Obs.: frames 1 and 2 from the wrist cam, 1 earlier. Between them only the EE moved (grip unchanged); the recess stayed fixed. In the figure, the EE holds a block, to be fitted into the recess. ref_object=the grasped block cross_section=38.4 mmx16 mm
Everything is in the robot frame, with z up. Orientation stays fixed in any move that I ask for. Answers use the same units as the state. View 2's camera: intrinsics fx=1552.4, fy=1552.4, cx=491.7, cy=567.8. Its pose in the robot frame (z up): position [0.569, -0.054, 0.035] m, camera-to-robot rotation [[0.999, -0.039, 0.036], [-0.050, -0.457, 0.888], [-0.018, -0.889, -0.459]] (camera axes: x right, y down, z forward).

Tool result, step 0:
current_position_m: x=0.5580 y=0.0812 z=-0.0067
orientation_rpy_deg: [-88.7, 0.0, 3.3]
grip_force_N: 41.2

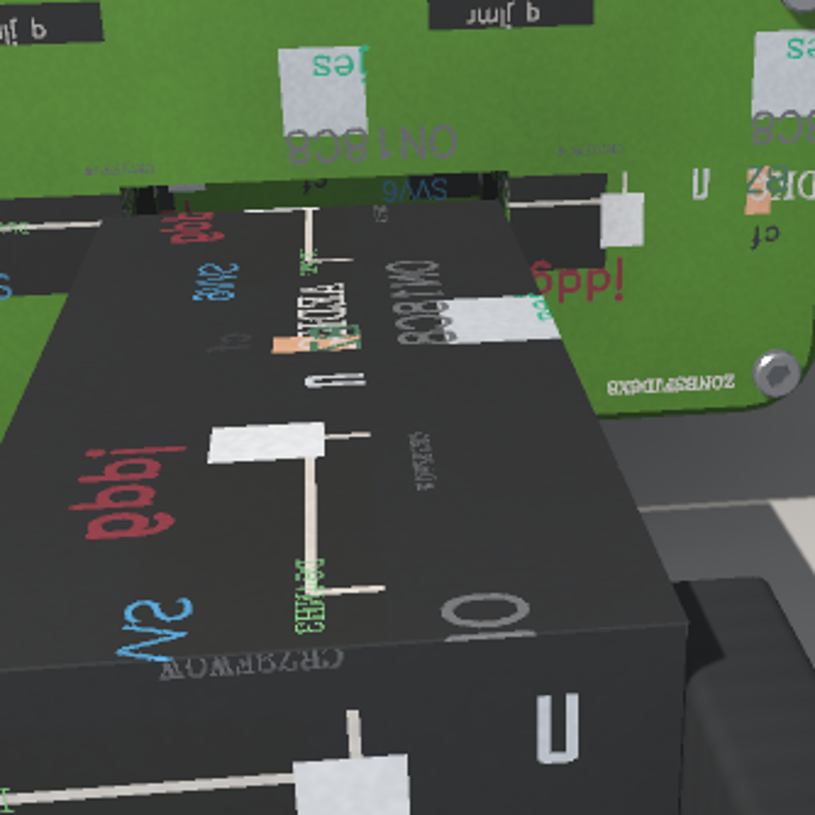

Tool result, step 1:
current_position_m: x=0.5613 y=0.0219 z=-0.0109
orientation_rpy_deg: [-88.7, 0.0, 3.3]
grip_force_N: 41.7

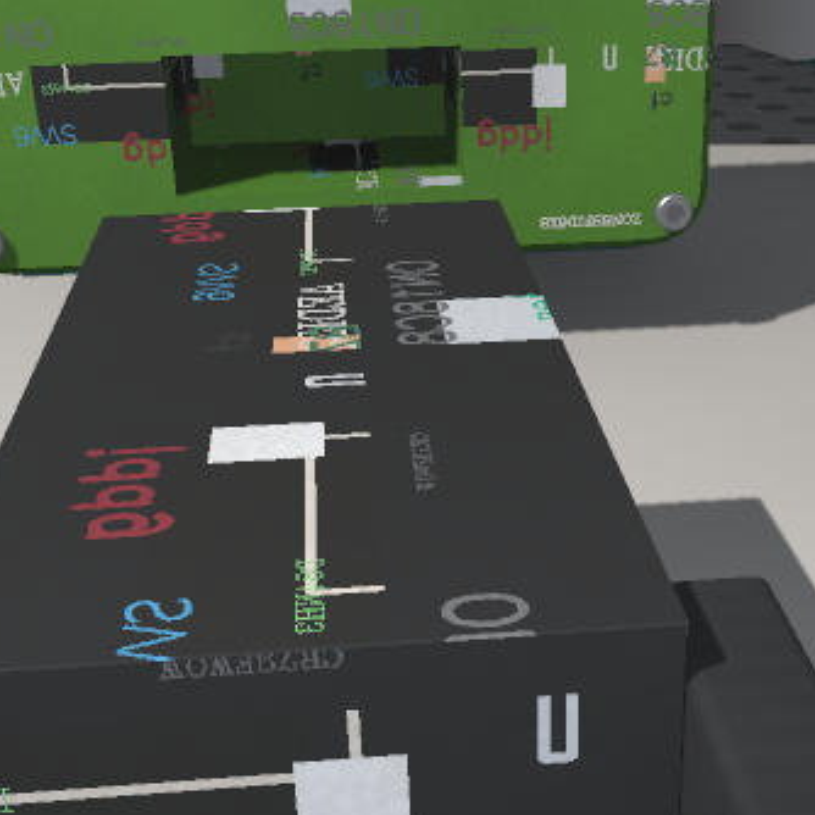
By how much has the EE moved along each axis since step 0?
x=0.0033 y=-0.0593 z=-0.0042

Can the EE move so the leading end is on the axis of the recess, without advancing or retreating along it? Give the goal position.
x=0.5626 y=0.0220 z=-0.0101

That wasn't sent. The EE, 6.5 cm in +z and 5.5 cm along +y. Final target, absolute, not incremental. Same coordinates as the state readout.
x=0.5613 y=0.0769 z=0.0541
